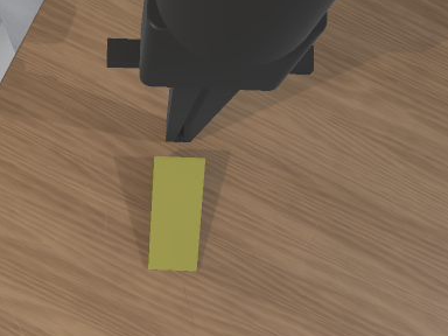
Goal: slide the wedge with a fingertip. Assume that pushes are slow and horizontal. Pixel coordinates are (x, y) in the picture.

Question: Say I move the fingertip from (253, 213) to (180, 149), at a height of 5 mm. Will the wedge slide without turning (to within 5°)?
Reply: No.
